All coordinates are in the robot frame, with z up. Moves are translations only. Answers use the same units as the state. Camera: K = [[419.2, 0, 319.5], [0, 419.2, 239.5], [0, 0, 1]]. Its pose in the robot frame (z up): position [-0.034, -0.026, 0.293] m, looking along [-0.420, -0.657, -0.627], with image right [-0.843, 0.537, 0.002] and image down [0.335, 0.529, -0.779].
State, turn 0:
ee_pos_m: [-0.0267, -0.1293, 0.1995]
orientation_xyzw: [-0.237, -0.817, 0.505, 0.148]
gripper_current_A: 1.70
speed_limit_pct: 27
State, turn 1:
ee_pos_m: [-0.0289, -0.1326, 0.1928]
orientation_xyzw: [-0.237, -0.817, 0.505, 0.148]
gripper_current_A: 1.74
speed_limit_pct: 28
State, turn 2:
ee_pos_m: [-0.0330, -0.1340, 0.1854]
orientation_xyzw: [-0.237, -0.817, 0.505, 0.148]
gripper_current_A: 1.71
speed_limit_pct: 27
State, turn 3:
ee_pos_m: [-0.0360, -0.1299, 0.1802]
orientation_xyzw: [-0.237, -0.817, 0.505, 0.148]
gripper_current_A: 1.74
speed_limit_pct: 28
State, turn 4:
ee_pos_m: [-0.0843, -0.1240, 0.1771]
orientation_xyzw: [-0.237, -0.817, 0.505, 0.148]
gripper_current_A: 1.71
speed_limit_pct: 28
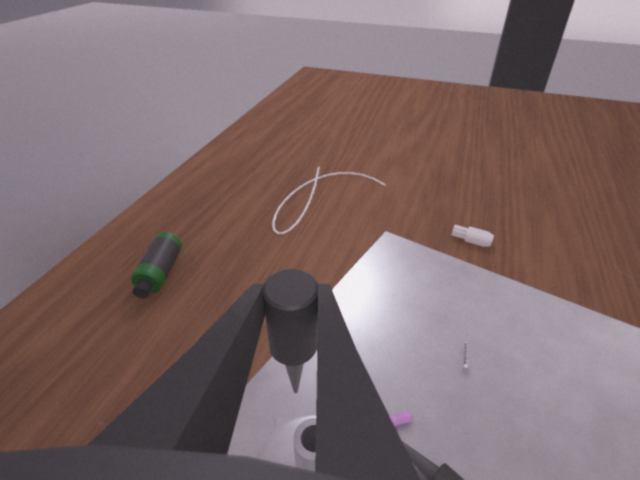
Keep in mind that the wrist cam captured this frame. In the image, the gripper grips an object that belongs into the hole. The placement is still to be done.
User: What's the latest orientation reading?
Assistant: [-0.237, -0.817, 0.505, 0.148]
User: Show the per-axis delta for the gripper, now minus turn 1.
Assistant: [-0.0554, 0.0086, -0.0157]
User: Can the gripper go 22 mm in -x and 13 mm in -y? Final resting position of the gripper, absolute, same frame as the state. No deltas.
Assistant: [-0.1063, -0.1370, 0.1771]
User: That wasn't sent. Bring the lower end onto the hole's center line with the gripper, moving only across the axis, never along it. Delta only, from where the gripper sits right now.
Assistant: [0.0033, 0.0219, 0.0000]
